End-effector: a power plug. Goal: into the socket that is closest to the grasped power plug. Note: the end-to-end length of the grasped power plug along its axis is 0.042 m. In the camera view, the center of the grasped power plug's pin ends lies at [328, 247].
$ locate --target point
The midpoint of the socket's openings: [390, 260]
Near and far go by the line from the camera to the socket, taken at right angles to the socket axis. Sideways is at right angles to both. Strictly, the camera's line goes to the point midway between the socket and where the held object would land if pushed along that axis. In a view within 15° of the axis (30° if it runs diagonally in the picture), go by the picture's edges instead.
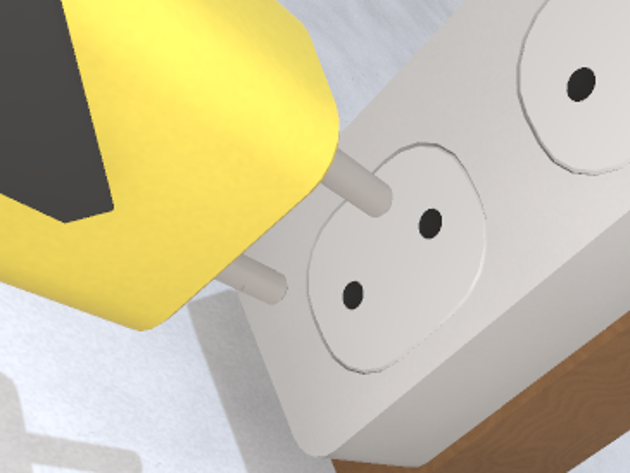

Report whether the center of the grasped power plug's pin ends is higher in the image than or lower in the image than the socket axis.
lower
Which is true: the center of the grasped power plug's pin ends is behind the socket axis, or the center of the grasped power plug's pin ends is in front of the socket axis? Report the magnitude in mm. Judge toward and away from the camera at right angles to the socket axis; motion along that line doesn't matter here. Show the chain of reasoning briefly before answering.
Tip at [328, 247], socket at [390, 260]
Gap along the axis ≈ 24.7 mm
Pushed straight in, it lands at [454, 299]
Its miss has a component of 73.1 px toward the viewer
Scale that way ≈ 4.76 px/mm
Offset = 73.1 / 4.76 = 15.4 mm
Answer: 15.4 mm in front
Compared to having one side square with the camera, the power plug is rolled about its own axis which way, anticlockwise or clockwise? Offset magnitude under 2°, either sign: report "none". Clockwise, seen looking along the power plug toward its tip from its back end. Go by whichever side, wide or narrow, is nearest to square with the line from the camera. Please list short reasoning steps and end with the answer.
Across its tip, its midline runs from [267, 299] to [394, 192]
Square to the camera, that would run from [287, 328] to [370, 165]
So it's rolled about 31° clockwise
Answer: clockwise
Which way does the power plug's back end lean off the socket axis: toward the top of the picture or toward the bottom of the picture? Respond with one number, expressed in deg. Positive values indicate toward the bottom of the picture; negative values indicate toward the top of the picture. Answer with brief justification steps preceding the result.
Tip at [328, 247]
20 mm back along its center line: [181, 161]
If it were straight, that would be at [176, 185]
The difference has a component of 24.1 px toward the top of the picture
At about 9.79 px/mm, that's 24.1 / 9.79 = 2.5 mm
Its back end leans asin(2.5 / 20) = 7° that way, so its tip points toward the bottom of the picture
Answer: -7
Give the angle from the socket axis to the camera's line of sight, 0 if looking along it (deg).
47
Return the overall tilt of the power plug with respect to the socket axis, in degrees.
7
